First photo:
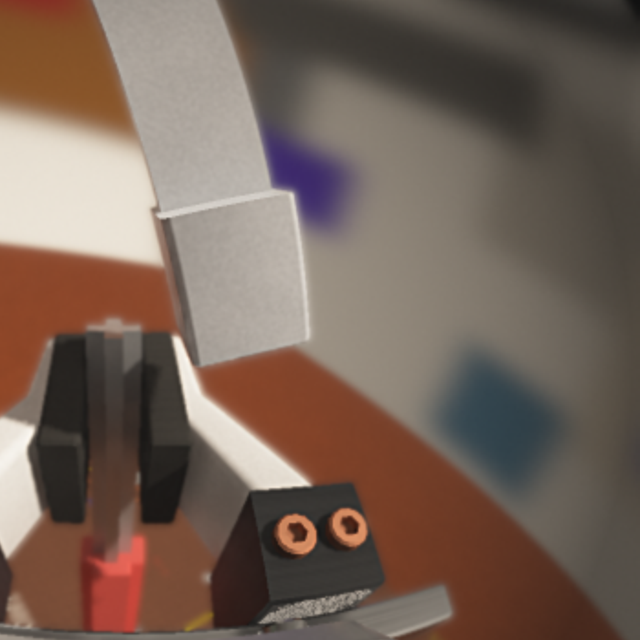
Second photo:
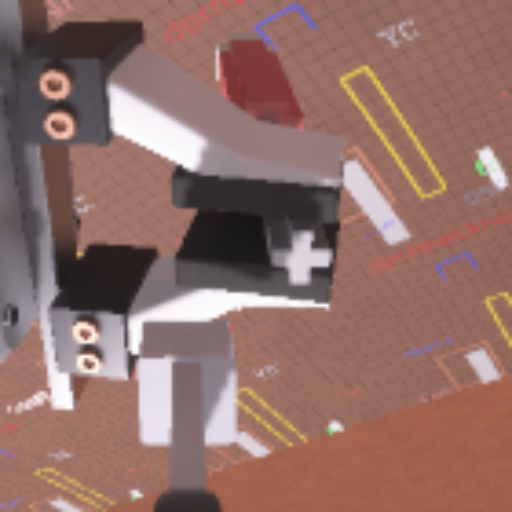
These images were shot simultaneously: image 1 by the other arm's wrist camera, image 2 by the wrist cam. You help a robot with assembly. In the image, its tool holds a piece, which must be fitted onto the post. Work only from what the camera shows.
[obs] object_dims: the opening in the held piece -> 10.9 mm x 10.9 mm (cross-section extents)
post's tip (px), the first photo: (113, 327)
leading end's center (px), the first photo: (238, 331)
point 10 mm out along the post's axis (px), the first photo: (112, 276)
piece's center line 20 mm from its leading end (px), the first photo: (211, 188)
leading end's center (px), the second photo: (186, 359)
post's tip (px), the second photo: (301, 258)
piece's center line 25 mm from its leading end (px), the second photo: (187, 418)
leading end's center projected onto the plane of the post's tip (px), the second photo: (186, 337)
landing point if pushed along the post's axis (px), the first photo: (232, 379)

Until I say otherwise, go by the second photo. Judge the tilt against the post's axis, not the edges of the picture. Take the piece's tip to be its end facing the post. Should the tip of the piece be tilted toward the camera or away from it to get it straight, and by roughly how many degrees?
Toward the camera, 13°

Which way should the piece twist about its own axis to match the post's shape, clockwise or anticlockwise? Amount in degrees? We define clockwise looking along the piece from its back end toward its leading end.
0 degrees

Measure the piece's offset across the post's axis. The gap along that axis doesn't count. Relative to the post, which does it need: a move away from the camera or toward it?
toward

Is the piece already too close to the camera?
No

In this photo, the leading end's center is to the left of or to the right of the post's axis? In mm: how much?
23 mm left

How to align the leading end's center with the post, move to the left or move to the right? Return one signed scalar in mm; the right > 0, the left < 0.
23

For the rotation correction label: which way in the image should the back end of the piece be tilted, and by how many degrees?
Left, 2°

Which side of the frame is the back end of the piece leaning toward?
Right

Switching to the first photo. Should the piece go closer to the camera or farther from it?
Farther

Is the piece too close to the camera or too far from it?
Too close
